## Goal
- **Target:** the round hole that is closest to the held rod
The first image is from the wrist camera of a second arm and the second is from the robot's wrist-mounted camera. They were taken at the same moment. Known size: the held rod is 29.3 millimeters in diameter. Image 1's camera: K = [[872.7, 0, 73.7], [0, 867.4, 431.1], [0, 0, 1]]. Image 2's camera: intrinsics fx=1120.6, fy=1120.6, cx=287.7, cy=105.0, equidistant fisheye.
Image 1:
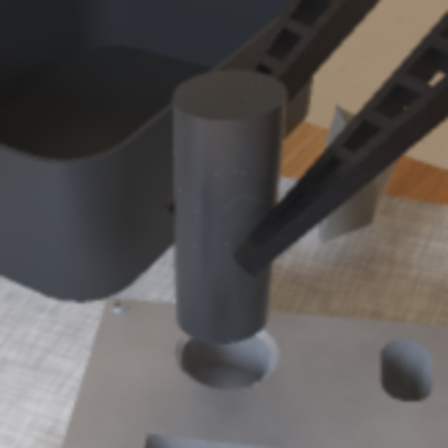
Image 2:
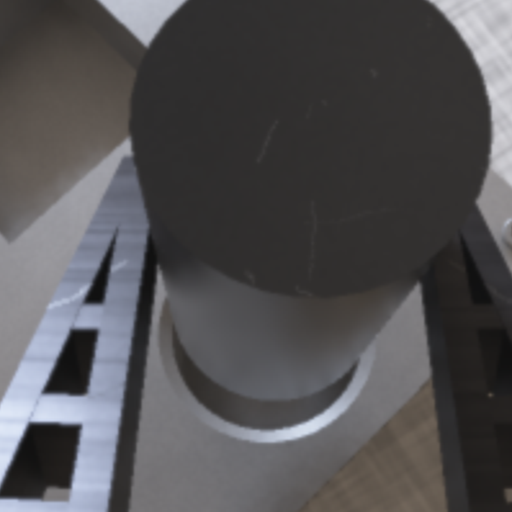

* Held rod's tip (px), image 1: (221, 314)
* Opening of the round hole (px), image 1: (226, 352)
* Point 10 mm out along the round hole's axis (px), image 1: (228, 330)
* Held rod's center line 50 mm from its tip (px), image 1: (226, 172)
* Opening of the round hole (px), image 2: (267, 333)
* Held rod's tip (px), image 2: (274, 298)
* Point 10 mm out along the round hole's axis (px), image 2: (265, 321)
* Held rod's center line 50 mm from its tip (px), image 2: (295, 197)
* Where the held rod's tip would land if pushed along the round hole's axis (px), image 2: (275, 321)
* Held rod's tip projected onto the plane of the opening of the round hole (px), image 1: (219, 353)
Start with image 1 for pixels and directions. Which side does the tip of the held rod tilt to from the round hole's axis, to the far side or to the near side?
Near side
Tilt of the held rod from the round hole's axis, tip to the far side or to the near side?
Near side
